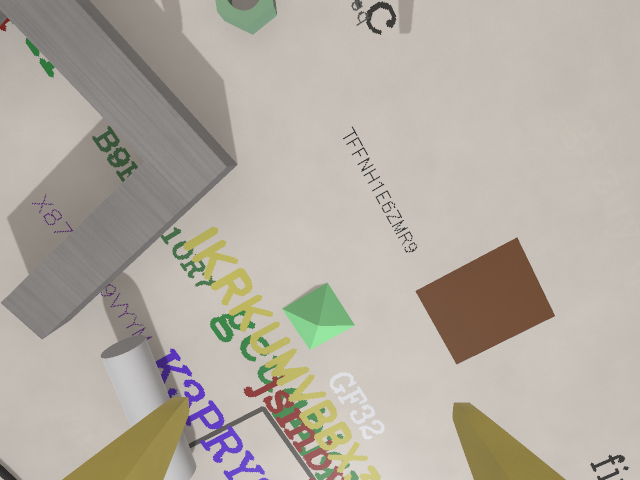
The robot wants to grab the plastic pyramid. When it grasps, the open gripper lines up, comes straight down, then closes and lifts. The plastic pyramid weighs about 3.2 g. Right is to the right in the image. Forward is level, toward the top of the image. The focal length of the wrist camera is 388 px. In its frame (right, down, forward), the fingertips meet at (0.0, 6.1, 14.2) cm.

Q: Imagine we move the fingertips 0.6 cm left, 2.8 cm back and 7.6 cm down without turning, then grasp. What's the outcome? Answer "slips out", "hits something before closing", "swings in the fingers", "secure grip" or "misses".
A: misses

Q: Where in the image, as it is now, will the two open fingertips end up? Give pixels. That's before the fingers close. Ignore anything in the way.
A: (227, 361) and (395, 364)
